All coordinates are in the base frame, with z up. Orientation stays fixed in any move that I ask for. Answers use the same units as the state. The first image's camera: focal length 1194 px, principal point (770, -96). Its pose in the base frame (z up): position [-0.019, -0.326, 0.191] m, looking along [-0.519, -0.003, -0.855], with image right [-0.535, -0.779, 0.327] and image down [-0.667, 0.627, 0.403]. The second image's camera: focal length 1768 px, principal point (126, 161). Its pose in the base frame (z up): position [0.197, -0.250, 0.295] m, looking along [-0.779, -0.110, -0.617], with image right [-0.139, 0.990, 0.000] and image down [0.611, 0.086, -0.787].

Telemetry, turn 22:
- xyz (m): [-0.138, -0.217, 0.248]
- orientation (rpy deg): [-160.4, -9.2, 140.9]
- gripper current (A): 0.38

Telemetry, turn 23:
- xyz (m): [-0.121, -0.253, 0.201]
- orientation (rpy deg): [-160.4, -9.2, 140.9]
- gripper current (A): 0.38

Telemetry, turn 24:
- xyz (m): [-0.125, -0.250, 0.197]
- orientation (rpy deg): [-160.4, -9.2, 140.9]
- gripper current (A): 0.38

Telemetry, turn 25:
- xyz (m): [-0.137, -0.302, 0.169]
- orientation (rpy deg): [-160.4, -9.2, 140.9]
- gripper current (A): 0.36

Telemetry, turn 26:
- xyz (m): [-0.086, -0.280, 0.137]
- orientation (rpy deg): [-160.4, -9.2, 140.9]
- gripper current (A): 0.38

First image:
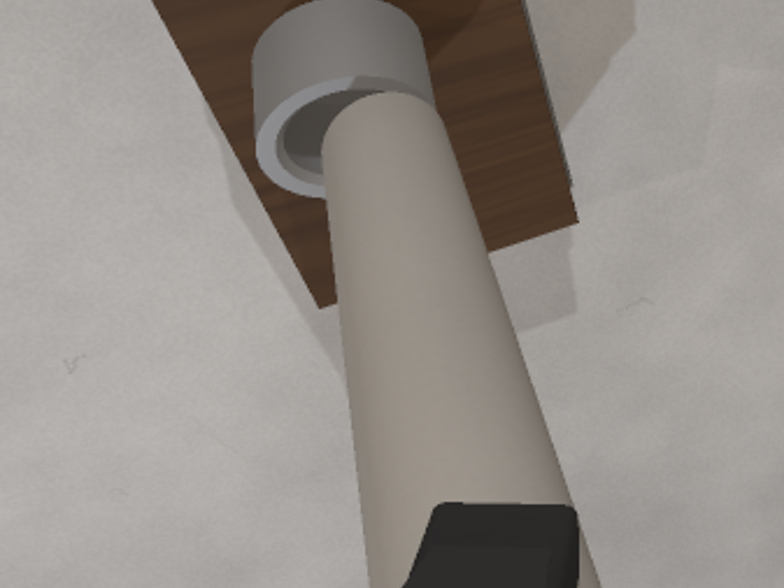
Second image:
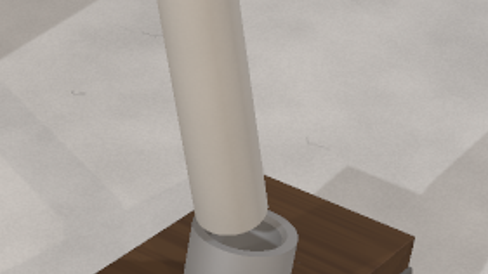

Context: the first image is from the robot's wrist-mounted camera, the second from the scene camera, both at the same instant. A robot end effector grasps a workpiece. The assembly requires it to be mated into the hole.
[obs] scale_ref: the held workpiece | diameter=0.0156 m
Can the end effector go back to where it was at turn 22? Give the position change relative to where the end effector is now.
[-0.052, 0.063, 0.111]
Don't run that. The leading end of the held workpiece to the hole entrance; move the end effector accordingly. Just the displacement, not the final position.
[0.003, 0.003, -0.003]
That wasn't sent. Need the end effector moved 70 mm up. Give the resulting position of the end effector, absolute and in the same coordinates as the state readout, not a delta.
[-0.086, -0.280, 0.207]
